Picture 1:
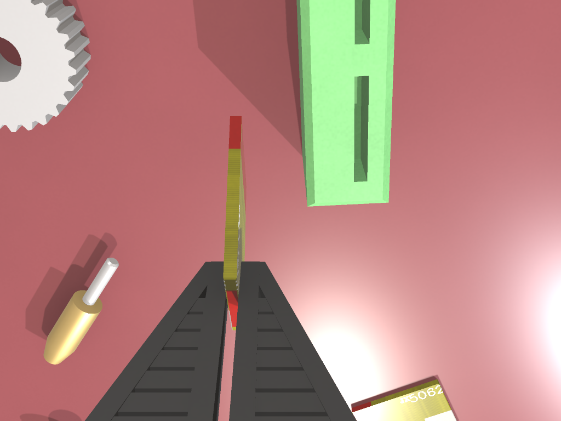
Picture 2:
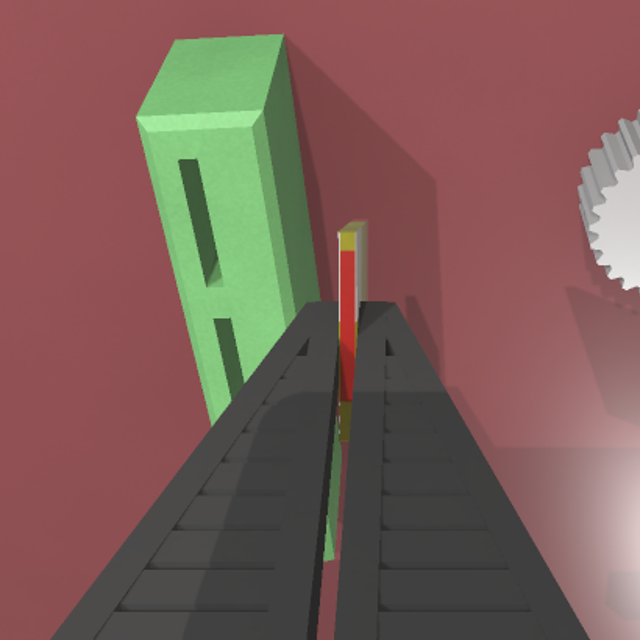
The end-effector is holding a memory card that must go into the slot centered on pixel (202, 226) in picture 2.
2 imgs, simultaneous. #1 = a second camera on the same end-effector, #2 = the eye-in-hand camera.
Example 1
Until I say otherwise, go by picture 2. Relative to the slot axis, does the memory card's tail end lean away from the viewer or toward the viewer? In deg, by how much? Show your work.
If it were straight, the memory card would be seen about 39° from end-on
It's seen about 8° from end-on
Its tail end leans 39 - 8 = 31° toward the viewer, so its leading end points away from the viewer
Answer: 31 deg toward

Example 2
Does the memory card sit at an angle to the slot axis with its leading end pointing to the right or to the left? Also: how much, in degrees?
7 deg right

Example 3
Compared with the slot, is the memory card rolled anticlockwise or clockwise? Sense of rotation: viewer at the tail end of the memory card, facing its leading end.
clockwise
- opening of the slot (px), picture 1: [361, 131]
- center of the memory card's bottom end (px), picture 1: [238, 153]
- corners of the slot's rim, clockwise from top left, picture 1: [354, 76], [369, 75], [367, 181], [353, 182]
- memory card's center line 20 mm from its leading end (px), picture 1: [236, 244]
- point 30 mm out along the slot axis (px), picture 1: [381, 193]
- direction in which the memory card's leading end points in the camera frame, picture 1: [0.00, -0.86, 0.50]
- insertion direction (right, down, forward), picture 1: [0.00, -0.48, 0.88]
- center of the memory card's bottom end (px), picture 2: [361, 300]
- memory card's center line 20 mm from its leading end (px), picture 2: [353, 321]
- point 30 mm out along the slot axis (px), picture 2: [162, 352]
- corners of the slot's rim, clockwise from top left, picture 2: [177, 159], [197, 158], [224, 286], [206, 287]
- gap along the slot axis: 16.7 mm
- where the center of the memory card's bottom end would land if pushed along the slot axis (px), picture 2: [365, 235]
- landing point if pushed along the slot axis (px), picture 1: [242, 123]
